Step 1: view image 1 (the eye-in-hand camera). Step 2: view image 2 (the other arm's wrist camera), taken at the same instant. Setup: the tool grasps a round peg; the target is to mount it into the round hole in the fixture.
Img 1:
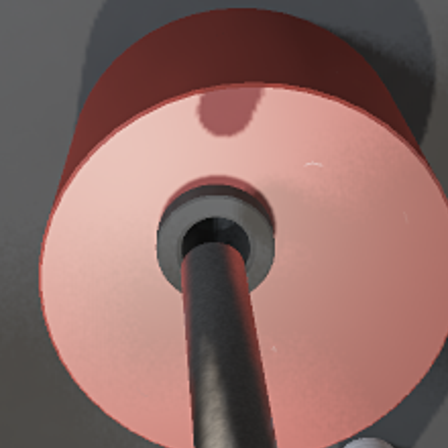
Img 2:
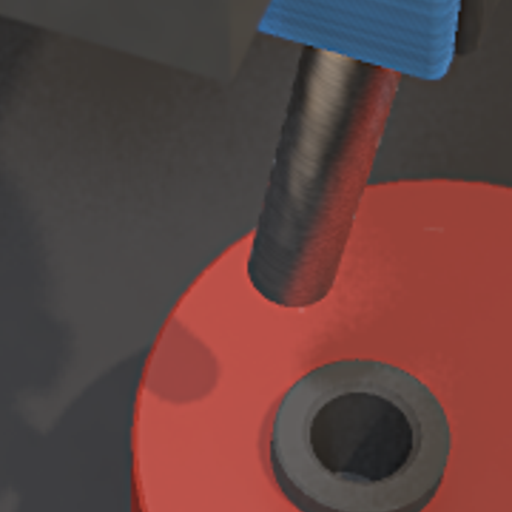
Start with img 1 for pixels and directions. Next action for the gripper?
Tilt the round peg's tail end 3° left and 4° closer to the camera, pivoting on its tip. Shift the round peg 9.6 mm farther from the camera. Then push it straight in.
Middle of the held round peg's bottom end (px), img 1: (212, 270)
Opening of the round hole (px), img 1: (215, 251)
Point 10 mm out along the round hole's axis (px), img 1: (217, 282)
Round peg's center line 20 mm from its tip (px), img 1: (225, 366)
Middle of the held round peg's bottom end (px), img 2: (291, 270)
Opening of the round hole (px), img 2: (362, 433)
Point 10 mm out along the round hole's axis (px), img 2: (373, 383)
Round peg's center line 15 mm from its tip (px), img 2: (319, 170)
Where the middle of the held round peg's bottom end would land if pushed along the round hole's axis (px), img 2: (272, 405)
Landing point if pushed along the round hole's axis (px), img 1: (209, 192)
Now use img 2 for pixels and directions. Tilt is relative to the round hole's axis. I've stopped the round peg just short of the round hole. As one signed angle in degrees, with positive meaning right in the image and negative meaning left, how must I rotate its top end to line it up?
-5°
